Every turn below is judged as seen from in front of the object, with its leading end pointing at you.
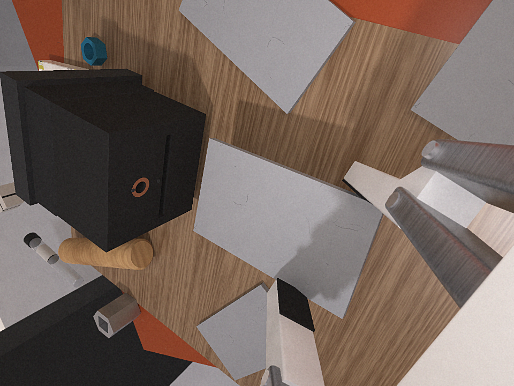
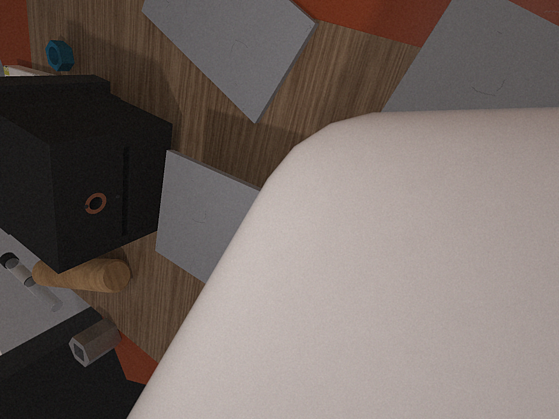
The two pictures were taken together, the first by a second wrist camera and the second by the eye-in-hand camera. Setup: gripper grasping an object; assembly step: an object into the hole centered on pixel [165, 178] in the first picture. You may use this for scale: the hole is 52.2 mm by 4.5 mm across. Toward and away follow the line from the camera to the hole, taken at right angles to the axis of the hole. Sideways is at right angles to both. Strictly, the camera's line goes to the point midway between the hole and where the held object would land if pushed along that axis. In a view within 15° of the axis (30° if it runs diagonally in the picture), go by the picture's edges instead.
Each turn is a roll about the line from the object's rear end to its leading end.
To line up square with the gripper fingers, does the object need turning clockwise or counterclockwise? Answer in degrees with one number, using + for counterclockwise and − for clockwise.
15
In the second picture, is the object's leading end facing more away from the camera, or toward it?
Away
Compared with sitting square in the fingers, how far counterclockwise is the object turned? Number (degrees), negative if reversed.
-15
